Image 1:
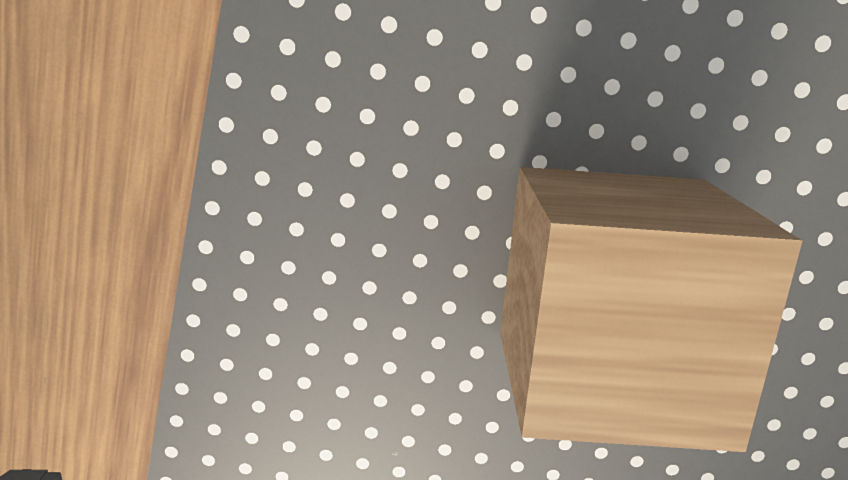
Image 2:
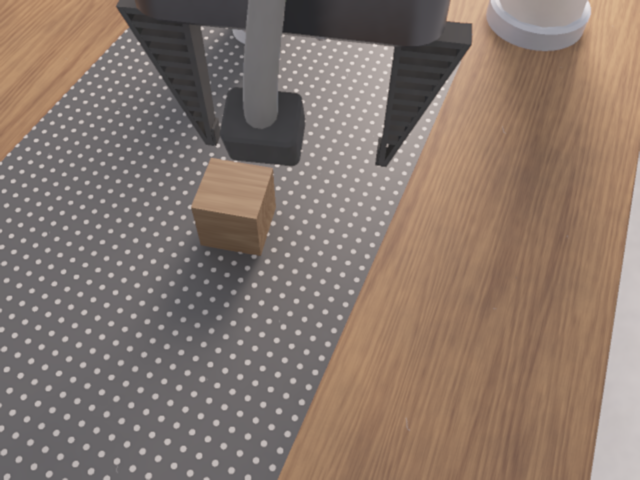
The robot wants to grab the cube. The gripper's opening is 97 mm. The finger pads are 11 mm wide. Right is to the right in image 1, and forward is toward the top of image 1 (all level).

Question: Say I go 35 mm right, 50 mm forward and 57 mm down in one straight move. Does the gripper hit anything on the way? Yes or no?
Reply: No
